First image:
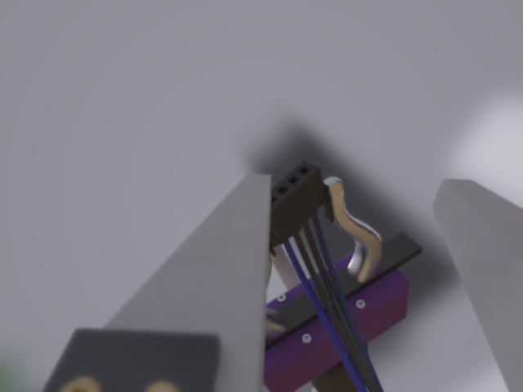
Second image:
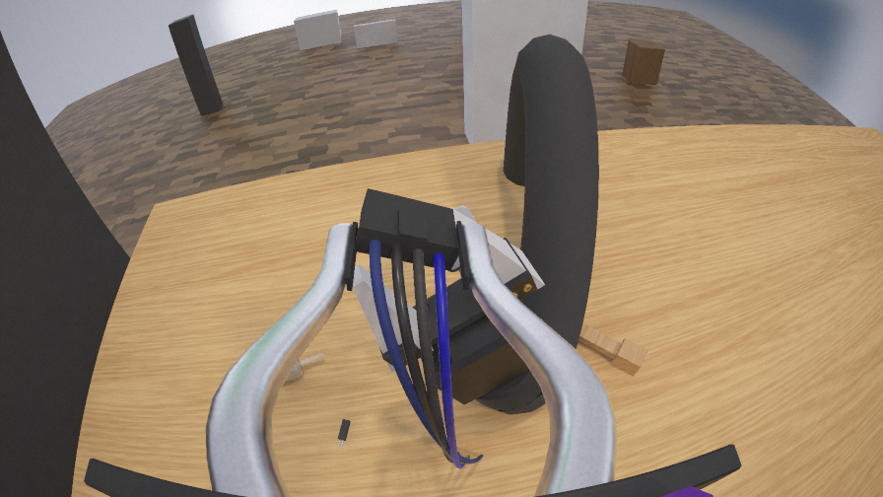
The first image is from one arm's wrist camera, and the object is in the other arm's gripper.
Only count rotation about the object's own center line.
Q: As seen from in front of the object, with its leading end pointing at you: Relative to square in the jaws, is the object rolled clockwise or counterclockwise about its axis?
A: counterclockwise
